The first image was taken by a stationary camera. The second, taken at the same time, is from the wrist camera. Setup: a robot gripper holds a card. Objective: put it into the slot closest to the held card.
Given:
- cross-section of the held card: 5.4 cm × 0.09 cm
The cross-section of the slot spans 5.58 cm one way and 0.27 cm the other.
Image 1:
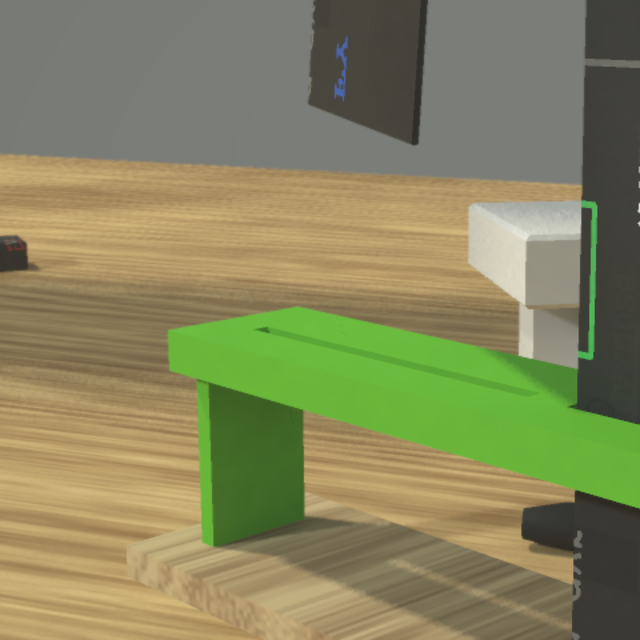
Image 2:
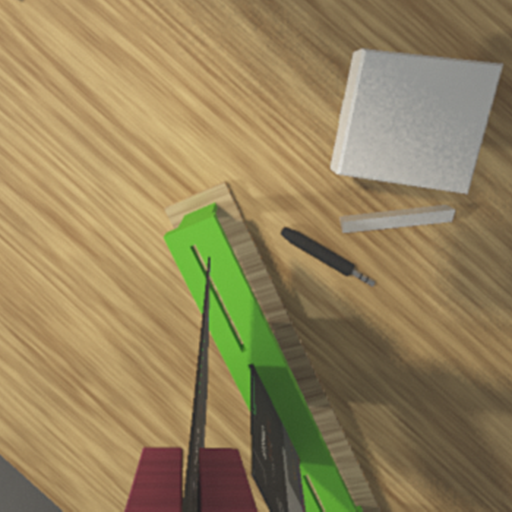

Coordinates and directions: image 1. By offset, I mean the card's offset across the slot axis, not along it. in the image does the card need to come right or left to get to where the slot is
right
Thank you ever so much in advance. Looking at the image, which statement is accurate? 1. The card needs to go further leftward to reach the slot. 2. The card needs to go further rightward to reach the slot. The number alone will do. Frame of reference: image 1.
2
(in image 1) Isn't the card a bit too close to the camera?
No
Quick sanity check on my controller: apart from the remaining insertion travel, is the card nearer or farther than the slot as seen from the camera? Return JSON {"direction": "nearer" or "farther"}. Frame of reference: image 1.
{"direction": "farther"}
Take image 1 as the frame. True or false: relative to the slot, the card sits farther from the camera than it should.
True
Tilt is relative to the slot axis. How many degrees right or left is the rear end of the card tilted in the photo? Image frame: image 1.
3.8° right.
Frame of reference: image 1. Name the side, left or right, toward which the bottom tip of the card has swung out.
left
